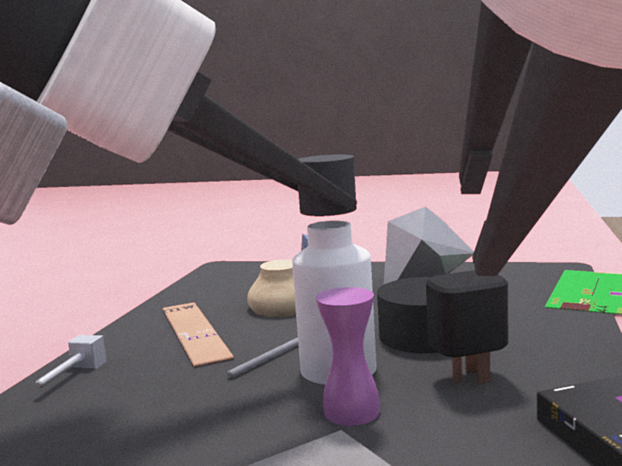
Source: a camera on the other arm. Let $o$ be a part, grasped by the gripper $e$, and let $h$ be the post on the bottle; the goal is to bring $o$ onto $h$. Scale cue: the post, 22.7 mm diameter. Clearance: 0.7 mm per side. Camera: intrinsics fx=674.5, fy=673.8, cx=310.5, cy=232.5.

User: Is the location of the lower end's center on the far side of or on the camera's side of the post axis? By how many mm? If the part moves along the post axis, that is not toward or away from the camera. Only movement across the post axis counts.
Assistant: Unclear from this view: somewhere between 3.0 mm to the camera's side and 8.0 mm to the far side. I'd look again from closer, or from another side.
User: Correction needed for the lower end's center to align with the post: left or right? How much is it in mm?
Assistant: 0.1 mm left
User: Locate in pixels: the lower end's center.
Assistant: (328, 210)
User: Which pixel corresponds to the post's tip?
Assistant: (329, 224)
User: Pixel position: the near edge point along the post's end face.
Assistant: (329, 229)
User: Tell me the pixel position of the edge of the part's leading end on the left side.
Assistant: (299, 212)
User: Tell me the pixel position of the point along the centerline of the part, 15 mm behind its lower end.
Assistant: (326, 181)
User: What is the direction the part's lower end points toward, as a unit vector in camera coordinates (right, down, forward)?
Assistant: [0.07, 0.97, 0.22]
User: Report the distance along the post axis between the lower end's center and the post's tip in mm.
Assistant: 7.2 mm
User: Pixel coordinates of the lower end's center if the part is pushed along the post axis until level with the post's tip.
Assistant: (329, 224)
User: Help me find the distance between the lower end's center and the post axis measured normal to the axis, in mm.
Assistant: 0.2
